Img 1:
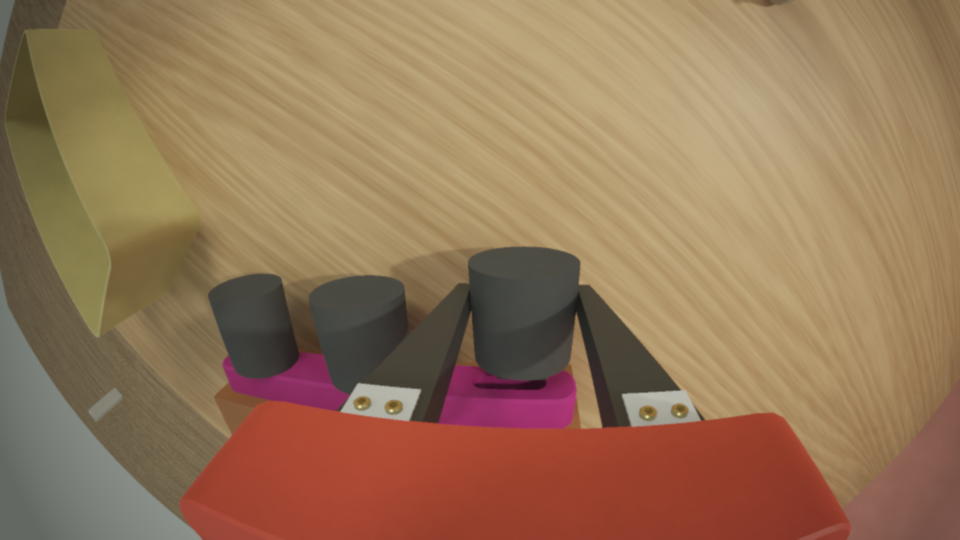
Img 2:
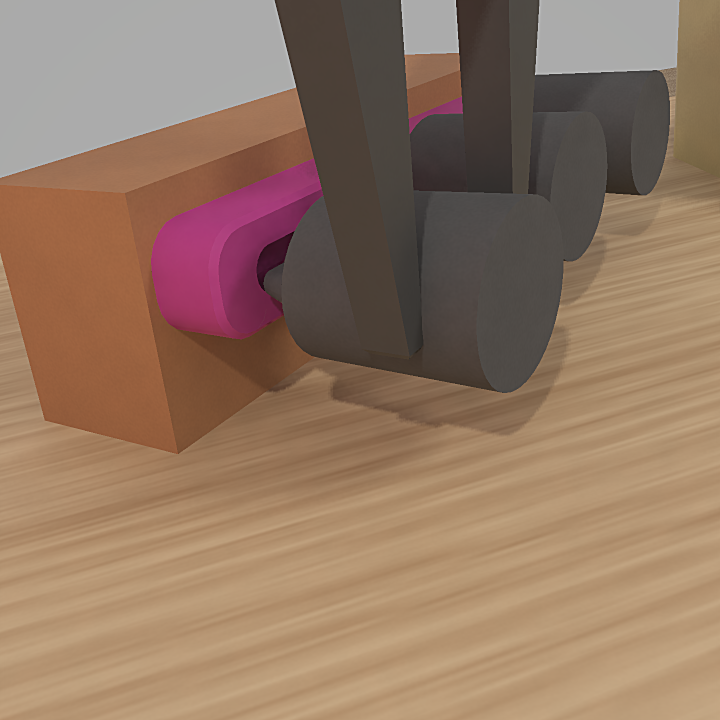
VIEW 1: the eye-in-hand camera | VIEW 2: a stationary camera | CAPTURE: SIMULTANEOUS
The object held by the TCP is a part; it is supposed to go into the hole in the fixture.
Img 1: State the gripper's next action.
Move the part 0.006 m left and 0.002 m closer to the camera. Then slide it straight in.
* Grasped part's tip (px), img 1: (522, 376)
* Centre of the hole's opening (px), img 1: (509, 381)
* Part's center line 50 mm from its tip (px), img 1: (524, 273)
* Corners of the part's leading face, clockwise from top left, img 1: (497, 372), (547, 373), (547, 380), (496, 379)
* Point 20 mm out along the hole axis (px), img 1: (509, 345)
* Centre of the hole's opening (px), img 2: (301, 252)
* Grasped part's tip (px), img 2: (294, 269)
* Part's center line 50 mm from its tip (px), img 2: (499, 291)
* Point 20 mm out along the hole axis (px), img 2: (375, 259)
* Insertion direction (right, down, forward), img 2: [-0.85, -0.14, 0.51]
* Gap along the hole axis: 0.002 m
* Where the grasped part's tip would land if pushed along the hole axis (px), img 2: (287, 268)
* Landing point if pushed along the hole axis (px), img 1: (522, 379)
